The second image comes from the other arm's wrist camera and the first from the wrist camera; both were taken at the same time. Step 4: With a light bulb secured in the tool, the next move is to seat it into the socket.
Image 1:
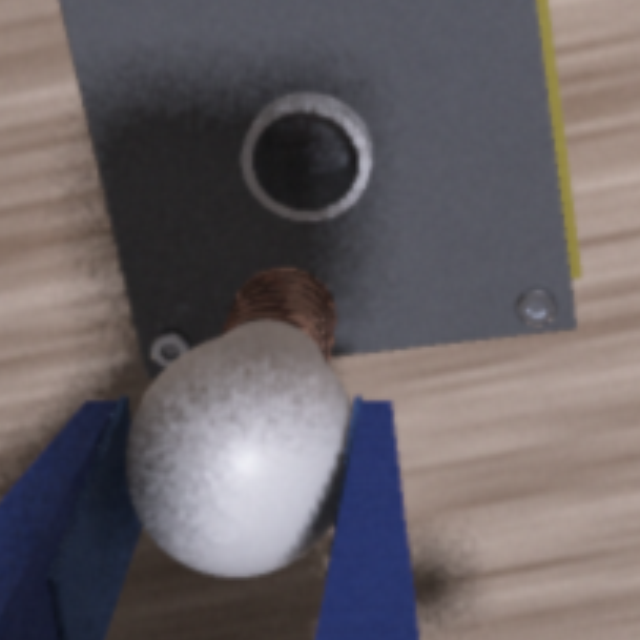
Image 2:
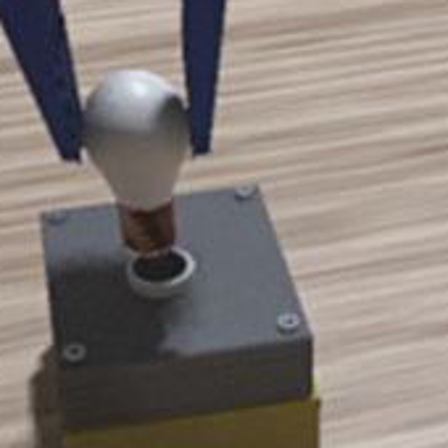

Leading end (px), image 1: [285, 311]
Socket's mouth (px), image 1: [305, 162]
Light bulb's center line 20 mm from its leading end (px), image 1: [260, 400]
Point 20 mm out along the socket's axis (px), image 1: [283, 224]
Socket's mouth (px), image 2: [160, 265]
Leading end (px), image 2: [150, 241]
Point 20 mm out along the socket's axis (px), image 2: [152, 200]
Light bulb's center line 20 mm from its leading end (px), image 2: [141, 168]
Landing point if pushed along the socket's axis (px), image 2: [157, 297]
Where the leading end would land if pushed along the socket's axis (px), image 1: [304, 251]
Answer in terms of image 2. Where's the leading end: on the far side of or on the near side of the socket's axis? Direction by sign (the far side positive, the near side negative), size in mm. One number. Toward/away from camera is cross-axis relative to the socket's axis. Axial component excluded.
-13.7
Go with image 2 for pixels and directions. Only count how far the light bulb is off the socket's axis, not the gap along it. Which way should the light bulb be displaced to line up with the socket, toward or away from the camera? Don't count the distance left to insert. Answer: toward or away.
away
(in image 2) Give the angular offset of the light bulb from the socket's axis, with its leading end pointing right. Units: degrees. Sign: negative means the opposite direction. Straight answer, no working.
-0.2
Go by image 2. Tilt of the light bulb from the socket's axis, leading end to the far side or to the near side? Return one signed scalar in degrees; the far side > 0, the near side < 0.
1.0
